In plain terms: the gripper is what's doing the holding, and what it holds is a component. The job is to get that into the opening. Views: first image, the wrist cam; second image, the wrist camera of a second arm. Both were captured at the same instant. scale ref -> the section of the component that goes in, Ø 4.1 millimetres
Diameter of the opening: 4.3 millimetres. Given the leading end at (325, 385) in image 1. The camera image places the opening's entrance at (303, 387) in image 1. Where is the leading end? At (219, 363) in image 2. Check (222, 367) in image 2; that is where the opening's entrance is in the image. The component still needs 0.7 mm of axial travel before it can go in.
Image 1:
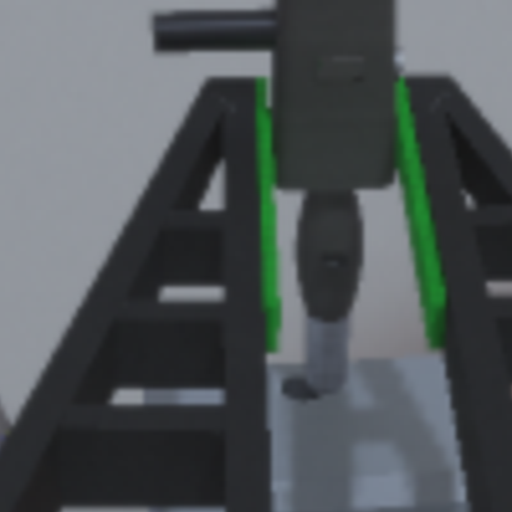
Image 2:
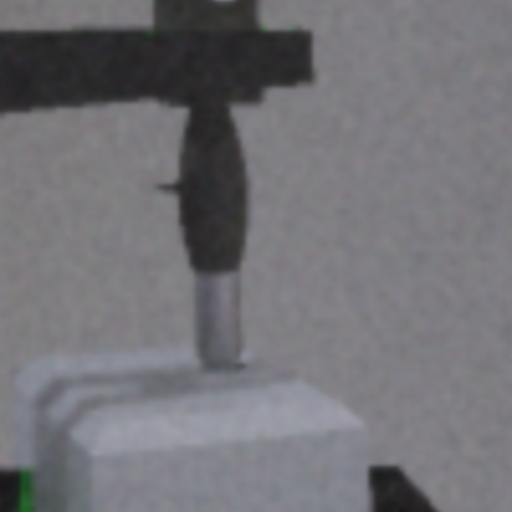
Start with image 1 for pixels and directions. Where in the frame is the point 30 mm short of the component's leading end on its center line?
(333, 95)
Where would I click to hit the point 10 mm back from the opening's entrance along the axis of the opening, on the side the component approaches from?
(305, 296)
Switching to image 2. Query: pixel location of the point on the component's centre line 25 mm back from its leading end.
(208, 75)
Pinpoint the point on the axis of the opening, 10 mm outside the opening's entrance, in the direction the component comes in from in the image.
(218, 254)
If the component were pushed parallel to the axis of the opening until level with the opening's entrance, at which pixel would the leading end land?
(219, 371)
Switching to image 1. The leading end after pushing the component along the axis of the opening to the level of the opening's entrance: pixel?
(325, 391)
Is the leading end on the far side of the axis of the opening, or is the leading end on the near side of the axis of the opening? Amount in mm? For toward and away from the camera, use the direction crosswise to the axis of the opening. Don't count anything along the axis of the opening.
near side, 0.6 mm
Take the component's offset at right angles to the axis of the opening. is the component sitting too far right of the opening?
yes
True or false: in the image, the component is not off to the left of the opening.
True
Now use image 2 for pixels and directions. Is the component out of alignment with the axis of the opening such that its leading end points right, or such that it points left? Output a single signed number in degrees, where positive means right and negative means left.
0.0
